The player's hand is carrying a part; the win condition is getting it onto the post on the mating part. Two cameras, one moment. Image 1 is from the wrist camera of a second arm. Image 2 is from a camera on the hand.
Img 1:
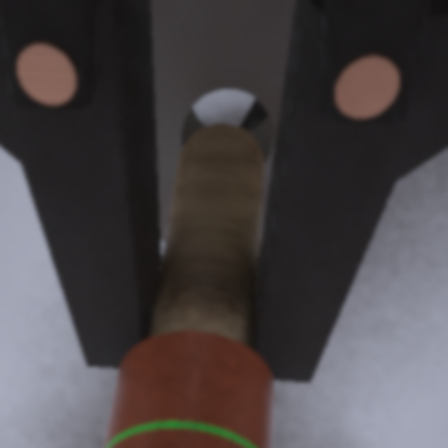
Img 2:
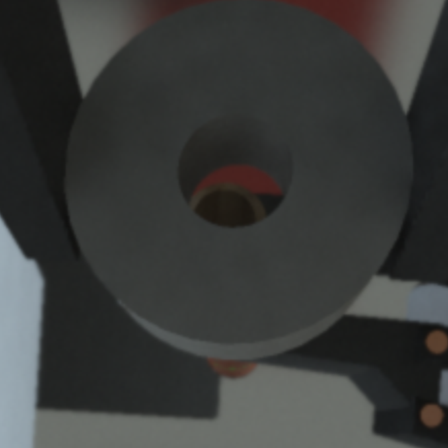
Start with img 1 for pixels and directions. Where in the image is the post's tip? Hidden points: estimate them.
(221,160)
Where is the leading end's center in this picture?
(227,139)
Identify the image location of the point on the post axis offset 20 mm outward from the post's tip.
(229,93)
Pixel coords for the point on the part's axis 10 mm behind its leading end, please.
(231,106)
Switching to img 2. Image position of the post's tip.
(223,221)
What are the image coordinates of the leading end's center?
(237,213)
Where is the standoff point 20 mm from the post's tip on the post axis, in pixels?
(218,164)
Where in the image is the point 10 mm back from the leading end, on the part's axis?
(235,185)
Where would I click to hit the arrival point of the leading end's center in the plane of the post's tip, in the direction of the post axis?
(237,218)
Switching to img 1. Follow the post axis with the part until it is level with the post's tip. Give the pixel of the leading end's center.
(226,147)
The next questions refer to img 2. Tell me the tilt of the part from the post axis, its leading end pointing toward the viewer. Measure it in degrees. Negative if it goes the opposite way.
1
